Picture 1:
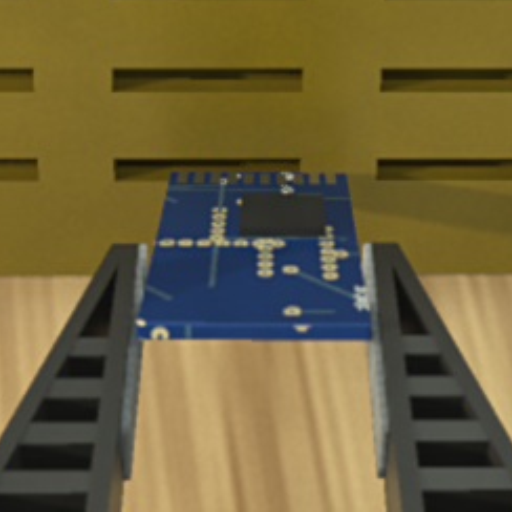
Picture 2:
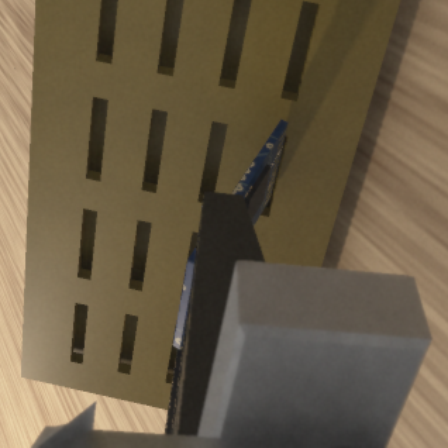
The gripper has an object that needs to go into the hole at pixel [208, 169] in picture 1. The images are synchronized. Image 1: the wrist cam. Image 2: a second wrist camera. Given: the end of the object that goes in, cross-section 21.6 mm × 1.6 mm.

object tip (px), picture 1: (258, 178)
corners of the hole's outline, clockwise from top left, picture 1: (113, 158), (302, 158), (301, 181), (114, 181)
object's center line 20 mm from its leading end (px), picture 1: (256, 244)
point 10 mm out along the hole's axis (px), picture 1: (204, 225)
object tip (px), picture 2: (275, 159)
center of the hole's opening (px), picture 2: (270, 176)
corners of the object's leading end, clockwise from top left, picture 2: (281, 118), (288, 121), (270, 198), (263, 194)
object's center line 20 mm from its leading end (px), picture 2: (235, 224)
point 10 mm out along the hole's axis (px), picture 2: (267, 211)
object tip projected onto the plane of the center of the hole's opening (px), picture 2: (276, 154)
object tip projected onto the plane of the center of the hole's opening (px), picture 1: (258, 170)

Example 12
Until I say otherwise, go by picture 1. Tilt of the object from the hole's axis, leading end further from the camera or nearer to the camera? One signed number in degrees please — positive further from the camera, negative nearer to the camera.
19

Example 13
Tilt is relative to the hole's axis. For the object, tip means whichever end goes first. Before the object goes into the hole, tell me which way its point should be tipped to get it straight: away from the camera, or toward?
Toward

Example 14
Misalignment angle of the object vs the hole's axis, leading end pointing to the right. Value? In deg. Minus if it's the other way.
1

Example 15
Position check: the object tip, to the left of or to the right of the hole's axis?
right

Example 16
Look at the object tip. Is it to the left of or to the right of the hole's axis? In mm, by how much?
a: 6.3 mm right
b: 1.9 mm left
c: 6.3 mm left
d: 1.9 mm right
a
